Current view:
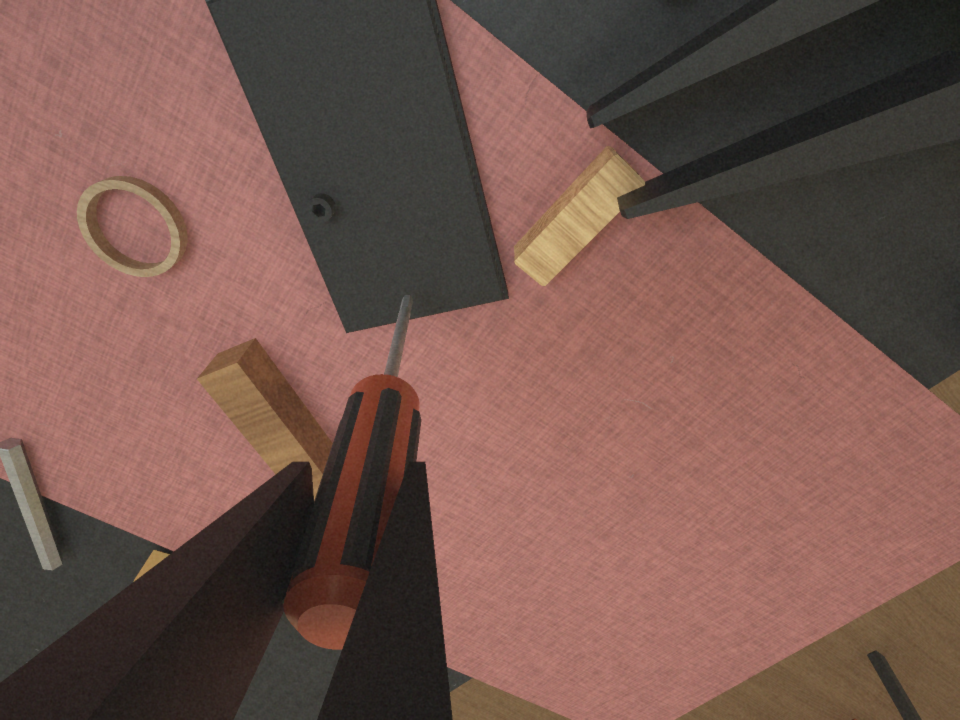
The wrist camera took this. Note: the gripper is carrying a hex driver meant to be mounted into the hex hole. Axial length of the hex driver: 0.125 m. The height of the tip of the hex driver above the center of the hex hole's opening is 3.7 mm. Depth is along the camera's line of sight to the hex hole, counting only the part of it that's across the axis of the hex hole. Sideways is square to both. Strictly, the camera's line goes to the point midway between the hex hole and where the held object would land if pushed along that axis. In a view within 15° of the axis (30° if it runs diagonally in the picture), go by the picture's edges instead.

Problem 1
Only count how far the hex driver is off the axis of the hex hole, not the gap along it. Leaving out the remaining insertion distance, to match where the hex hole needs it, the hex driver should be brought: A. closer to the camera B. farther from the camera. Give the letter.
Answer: A
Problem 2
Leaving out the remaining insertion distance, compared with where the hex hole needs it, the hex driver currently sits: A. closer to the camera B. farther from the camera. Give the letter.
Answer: B
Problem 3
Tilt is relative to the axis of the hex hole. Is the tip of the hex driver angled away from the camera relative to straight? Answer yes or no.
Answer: yes
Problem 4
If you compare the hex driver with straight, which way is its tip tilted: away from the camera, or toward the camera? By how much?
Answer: Away from the camera, 2 degrees
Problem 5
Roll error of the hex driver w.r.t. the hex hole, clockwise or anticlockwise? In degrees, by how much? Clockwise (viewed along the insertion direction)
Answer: Clockwise, 14 degrees
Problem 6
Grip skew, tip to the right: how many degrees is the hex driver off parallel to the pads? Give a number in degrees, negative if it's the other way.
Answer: -1
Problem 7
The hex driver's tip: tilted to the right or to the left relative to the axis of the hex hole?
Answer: Left
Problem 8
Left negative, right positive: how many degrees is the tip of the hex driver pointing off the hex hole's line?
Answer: -2°
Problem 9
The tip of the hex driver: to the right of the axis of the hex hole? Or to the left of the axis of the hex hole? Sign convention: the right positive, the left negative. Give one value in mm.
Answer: 39.4
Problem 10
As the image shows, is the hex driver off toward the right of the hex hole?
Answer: Yes
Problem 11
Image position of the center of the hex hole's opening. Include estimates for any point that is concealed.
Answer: (318, 210)
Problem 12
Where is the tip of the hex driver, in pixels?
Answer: (407, 299)
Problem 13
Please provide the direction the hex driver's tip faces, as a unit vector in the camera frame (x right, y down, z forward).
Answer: [-0.02, -0.51, 0.86]
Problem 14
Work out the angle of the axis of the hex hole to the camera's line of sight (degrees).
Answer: 24 degrees
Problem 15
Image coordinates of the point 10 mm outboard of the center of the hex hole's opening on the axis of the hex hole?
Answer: (310, 220)
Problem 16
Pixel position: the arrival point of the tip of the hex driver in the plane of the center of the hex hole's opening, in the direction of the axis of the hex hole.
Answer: (409, 294)
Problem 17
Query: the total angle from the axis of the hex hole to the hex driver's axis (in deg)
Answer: 3 degrees
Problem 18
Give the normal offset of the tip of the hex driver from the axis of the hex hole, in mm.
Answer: 40.6 mm
